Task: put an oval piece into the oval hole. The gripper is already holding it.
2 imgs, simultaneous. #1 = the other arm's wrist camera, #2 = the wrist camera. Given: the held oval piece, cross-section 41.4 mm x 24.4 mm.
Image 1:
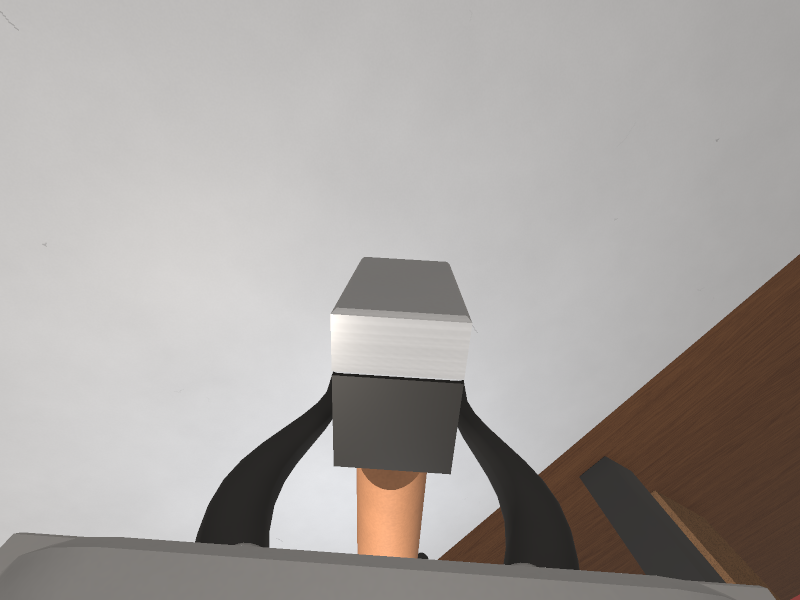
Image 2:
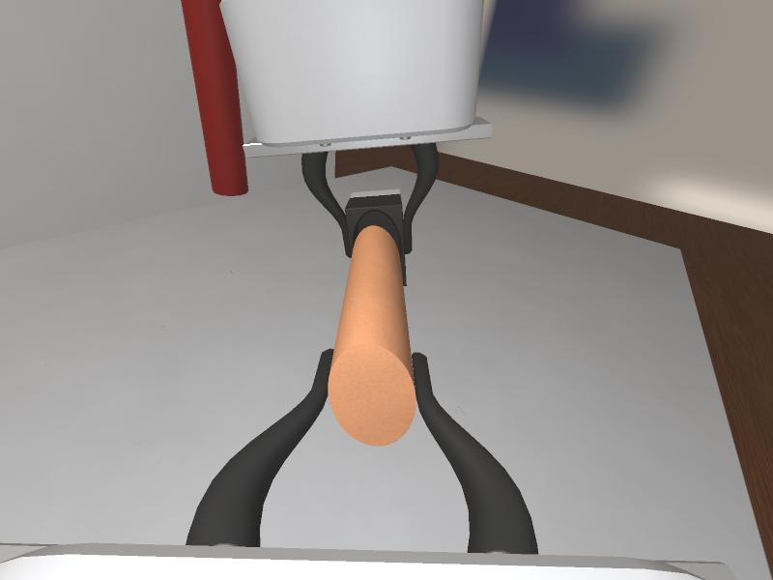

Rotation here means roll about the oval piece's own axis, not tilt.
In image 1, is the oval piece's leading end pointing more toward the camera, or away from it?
Toward
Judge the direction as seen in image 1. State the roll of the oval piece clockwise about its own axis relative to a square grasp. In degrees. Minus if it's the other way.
9
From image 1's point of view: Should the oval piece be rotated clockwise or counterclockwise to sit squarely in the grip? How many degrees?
Counterclockwise, 9°
